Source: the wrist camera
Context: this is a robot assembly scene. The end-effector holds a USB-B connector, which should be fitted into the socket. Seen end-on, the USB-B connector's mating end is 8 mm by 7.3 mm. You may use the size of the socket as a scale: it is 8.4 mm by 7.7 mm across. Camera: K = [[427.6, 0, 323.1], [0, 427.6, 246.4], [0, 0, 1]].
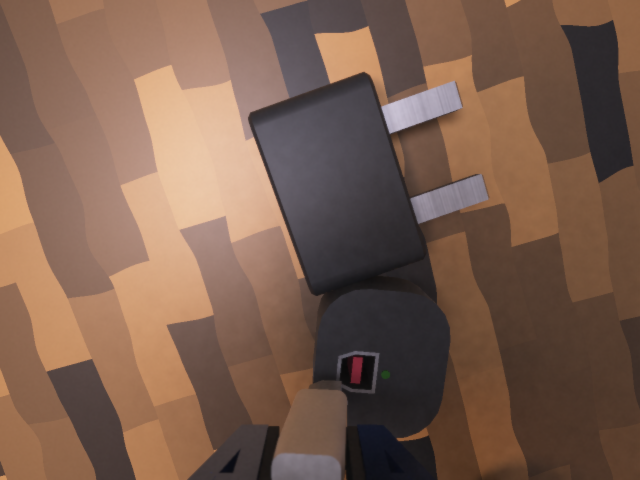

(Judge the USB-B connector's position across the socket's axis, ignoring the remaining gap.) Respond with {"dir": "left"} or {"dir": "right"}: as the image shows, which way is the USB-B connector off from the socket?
{"dir": "left"}

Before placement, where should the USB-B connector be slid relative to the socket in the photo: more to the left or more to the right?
It should be slid more to the right.

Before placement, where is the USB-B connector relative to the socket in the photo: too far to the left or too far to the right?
It's too far to the left.

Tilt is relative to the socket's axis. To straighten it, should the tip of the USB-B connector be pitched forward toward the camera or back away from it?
The tip should be pitched forward toward the camera.

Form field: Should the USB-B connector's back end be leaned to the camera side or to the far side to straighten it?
The back end should be leaned 8.4° to the far side.

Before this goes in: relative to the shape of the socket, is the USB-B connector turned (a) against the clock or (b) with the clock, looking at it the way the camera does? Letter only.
a

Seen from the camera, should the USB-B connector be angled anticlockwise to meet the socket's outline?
No

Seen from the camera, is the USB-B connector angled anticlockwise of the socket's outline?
Yes

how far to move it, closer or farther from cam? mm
closer, 4 mm

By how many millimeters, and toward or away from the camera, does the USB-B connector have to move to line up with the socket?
4 mm toward the camera.

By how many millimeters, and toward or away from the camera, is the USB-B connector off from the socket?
4 mm away from the camera.

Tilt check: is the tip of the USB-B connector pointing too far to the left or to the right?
right

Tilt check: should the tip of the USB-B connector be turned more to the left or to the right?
left
